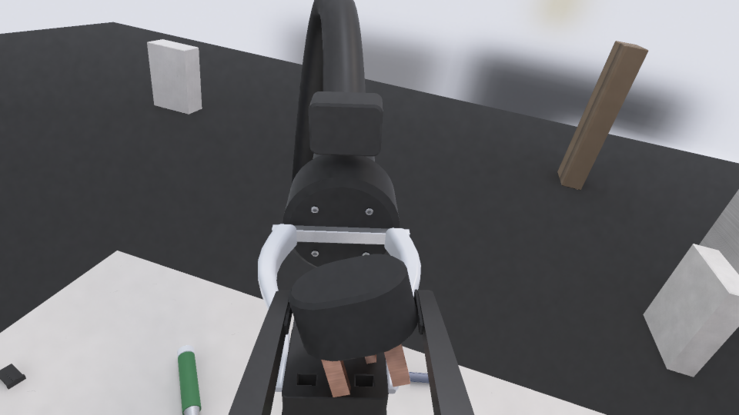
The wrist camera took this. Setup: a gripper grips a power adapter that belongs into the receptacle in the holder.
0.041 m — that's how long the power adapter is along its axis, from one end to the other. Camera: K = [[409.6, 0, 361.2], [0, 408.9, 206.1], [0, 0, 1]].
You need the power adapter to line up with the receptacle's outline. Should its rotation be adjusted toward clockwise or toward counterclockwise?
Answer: It should be adjusted toward counterclockwise.
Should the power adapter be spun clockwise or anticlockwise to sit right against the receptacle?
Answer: anticlockwise
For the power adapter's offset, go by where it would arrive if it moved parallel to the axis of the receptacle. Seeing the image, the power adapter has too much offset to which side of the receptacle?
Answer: The right
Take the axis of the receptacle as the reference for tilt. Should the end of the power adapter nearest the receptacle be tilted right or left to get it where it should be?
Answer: left
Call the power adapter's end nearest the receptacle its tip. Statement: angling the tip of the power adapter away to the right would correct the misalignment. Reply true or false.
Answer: false
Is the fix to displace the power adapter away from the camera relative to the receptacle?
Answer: Yes
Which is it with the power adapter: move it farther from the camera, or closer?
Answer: Move it farther from the camera, 6.4 mm.
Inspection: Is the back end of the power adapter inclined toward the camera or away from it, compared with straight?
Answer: The back end is inclined 14° away from the camera.
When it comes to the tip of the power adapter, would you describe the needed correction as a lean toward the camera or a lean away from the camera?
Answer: Away
